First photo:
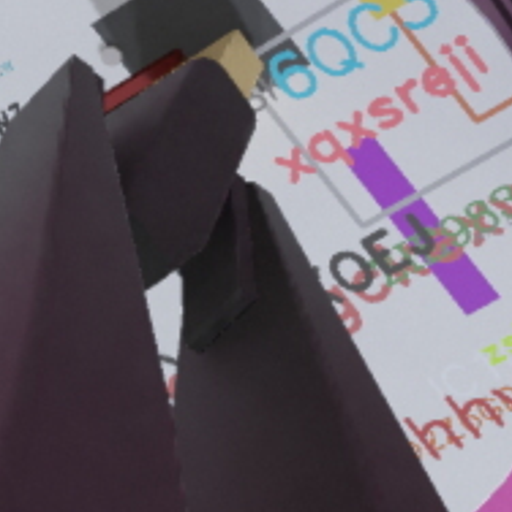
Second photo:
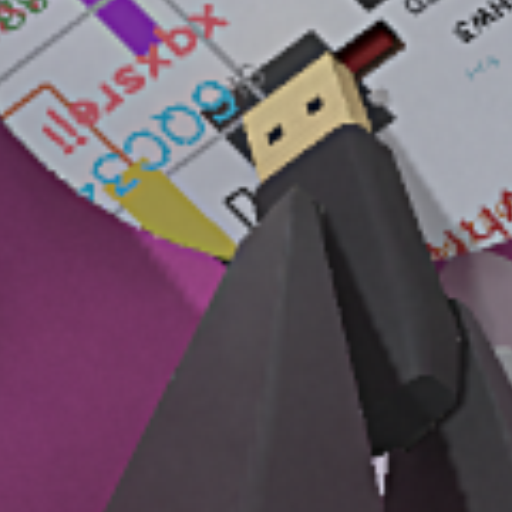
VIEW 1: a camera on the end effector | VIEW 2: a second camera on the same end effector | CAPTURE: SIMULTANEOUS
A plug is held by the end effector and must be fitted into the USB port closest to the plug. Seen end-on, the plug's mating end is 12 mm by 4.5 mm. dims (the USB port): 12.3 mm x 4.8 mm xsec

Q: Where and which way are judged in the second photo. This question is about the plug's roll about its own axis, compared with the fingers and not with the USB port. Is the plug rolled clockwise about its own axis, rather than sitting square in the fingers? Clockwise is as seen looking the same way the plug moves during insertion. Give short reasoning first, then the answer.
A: Across its tip, its midline runs from (253, 125) to (339, 61)
Square in the fingers, that would run from (261, 130) to (331, 56)
So it's rolled about 12° clockwise
=> Yes

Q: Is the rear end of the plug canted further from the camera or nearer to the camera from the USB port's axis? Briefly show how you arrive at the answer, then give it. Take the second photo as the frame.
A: Tip at (296, 93)
30 mm back along its center line: (365, 313)
If it were straight, that would be at (331, 278)
The difference has a component of 45.7 px further from the camera
At about 8.68 px/mm, that's 45.7 / 8.68 = 5.3 mm
Its rear end leans asin(5.3 / 30) = 10° that way, so its tip points nearer to the camera
=> Further

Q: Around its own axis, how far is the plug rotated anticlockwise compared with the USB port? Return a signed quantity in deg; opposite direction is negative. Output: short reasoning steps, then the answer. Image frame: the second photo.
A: Across its tip, its midline runs from (253, 125) to (339, 61)
Matched to the USB port, that would run from (252, 125) to (340, 62)
So it's rolled about 1° anticlockwise
=> 1

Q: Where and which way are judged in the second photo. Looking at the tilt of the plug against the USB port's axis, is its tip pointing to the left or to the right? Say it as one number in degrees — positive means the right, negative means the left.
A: -4

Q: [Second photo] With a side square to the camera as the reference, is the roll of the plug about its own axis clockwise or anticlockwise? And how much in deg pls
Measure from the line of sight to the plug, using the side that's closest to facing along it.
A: 25 degrees anticlockwise

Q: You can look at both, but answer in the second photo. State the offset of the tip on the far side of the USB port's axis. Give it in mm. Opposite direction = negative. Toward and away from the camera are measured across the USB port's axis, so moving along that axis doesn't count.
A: 1.6
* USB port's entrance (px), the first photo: (143, 94)
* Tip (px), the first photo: (202, 78)
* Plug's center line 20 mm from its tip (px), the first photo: (159, 159)
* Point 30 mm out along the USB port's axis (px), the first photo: (101, 282)
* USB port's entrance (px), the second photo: (349, 64)
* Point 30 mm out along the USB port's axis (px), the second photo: (394, 244)
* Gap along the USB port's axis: 0.7 mm
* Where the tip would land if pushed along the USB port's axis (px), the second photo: (295, 90)
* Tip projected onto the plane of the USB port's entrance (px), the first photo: (203, 74)

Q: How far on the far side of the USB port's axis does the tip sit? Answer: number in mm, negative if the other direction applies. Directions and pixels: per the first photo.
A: -3.6

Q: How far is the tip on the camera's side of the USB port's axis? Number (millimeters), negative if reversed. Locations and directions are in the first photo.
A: 3.6
